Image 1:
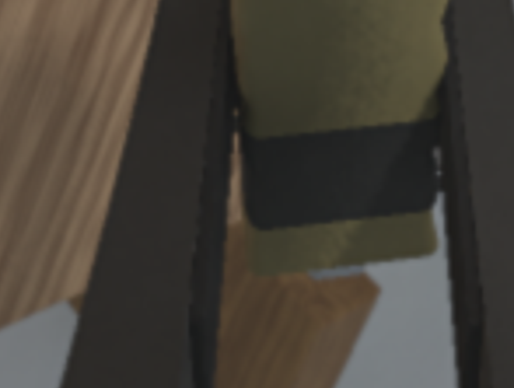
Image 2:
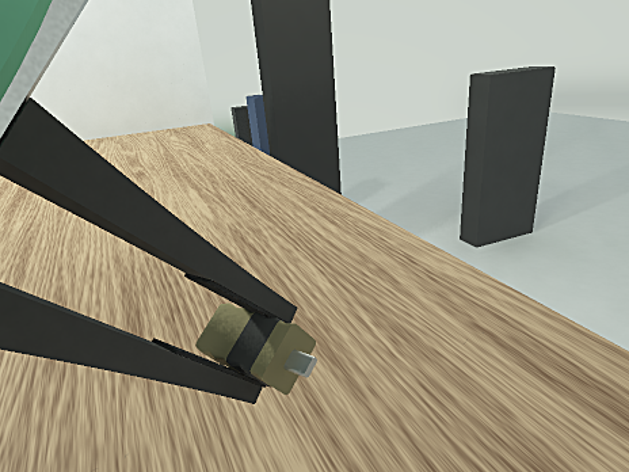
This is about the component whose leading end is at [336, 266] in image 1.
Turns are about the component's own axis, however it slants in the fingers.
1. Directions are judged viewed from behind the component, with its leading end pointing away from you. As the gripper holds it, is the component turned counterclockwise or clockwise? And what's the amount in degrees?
Counterclockwise, 8°
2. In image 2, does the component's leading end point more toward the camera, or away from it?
Toward
